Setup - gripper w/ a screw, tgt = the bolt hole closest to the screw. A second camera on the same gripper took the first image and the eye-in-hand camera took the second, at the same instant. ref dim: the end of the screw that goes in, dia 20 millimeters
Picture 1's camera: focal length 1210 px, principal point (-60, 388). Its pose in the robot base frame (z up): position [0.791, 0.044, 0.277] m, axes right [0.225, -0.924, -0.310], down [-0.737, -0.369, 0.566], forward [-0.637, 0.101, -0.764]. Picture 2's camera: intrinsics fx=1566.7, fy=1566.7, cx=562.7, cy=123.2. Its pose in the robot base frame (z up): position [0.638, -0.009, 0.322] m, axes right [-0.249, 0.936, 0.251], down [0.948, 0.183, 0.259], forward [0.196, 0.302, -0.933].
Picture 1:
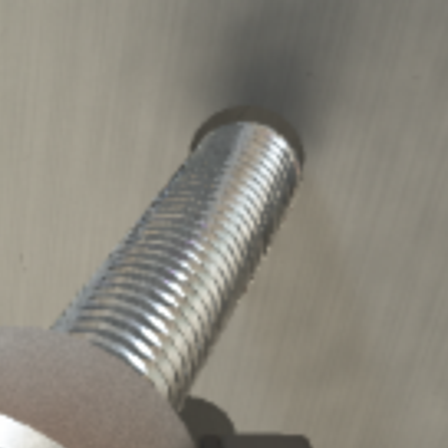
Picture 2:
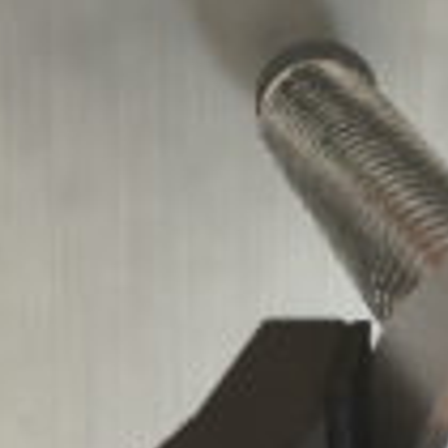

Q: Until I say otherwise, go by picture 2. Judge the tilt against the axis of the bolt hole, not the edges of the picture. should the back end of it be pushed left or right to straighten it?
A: left
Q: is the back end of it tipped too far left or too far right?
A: right
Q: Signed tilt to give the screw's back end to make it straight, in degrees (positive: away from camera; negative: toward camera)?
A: -6°
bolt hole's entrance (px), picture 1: (245, 159)
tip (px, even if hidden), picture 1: (245, 174)
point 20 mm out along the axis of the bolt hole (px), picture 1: (231, 209)
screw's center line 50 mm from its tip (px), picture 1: (161, 298)
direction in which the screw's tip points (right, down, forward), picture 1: [0.43, -0.49, 0.76]
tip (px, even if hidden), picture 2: (317, 115)
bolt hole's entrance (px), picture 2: (317, 99)
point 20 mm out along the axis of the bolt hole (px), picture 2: (331, 131)
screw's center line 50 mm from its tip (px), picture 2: (407, 230)
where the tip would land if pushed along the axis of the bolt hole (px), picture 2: (313, 103)
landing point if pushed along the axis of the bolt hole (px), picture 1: (250, 156)
